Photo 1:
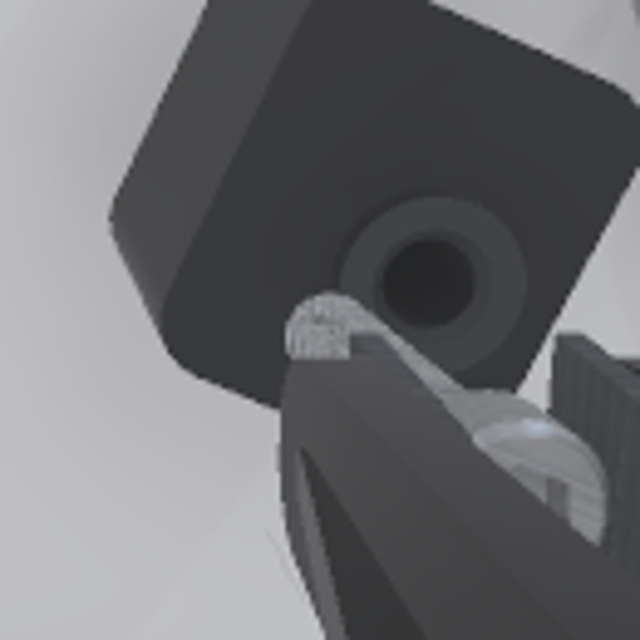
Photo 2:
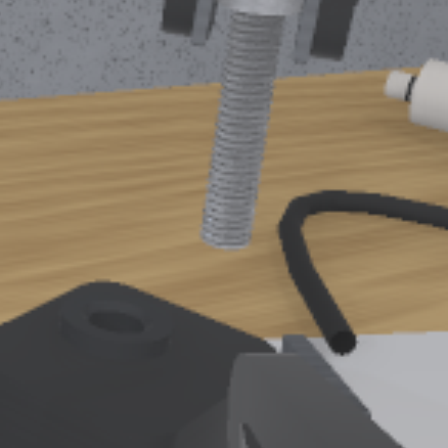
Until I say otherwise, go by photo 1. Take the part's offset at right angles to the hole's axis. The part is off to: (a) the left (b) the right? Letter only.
a

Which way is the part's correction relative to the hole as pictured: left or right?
Right
